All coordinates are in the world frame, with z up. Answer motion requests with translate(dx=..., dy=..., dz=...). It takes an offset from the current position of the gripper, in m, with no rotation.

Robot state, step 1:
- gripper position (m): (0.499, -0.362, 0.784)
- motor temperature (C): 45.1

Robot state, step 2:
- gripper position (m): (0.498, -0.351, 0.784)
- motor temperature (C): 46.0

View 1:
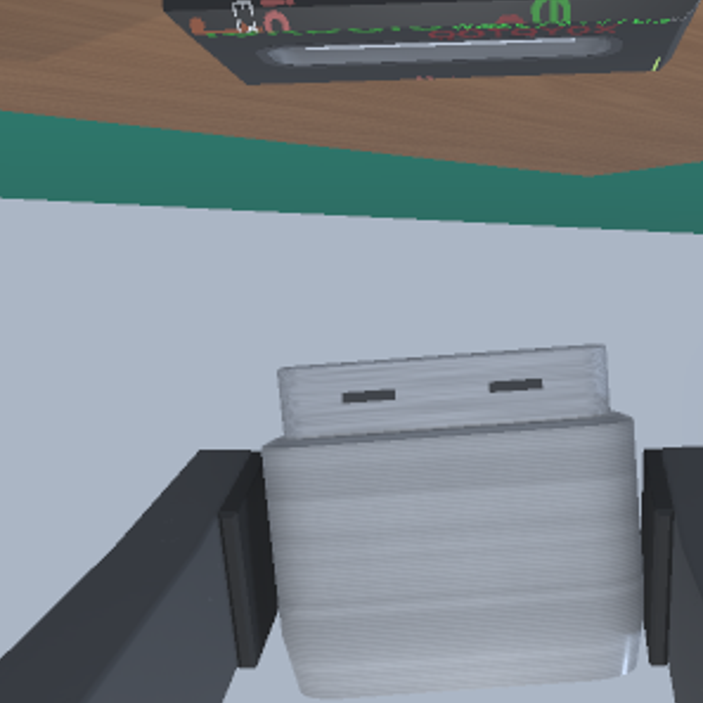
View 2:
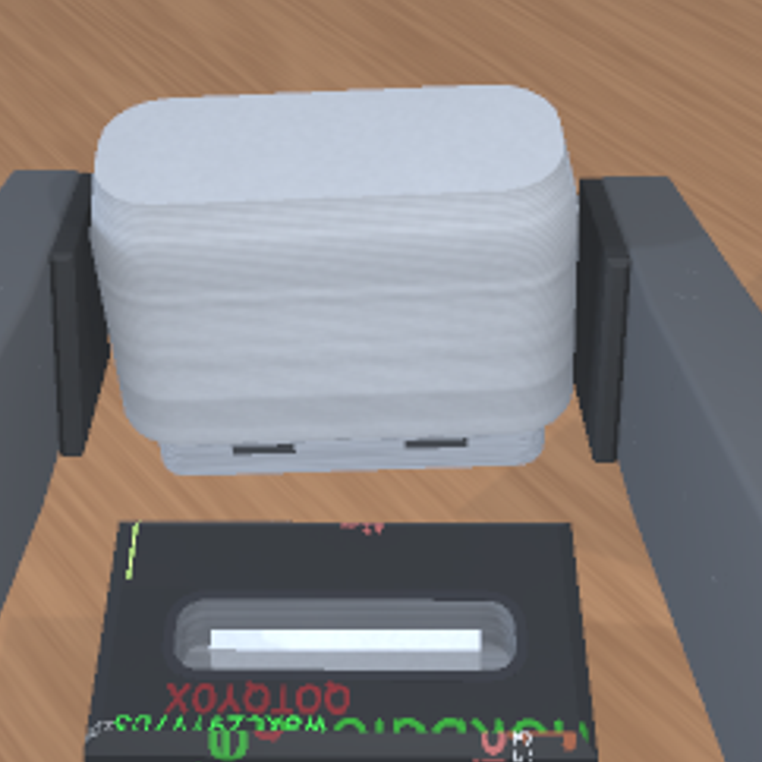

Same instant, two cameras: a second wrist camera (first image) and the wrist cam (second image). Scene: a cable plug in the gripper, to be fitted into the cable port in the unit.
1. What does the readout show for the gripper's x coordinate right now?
0.498 m

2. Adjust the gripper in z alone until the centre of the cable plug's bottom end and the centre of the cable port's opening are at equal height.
translate(dx=0.000, dy=0.000, dz=-0.029)

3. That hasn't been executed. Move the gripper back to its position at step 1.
translate(dx=0.001, dy=-0.011, dz=0.000)
